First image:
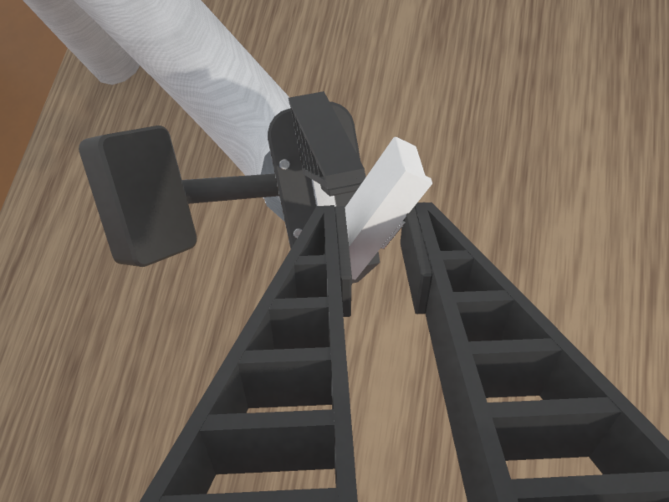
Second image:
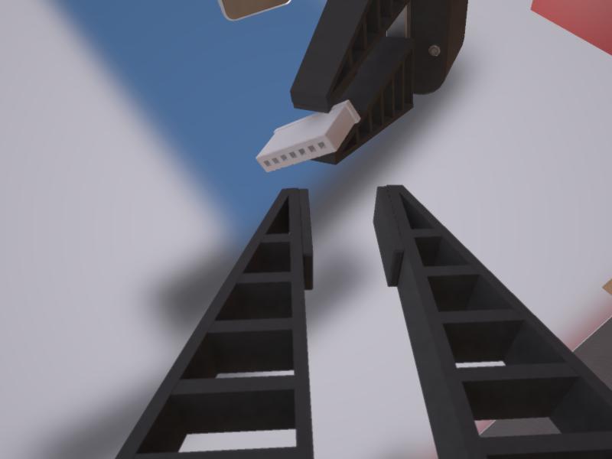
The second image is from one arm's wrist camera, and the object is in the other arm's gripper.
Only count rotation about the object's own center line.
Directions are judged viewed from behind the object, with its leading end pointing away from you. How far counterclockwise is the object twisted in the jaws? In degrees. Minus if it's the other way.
-29
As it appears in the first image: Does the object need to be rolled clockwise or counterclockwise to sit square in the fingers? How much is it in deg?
counterclockwise, 29 deg
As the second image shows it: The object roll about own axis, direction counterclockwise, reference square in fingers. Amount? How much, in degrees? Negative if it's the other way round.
29
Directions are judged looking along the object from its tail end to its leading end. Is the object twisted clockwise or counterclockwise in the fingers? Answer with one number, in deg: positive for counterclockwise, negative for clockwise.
-29
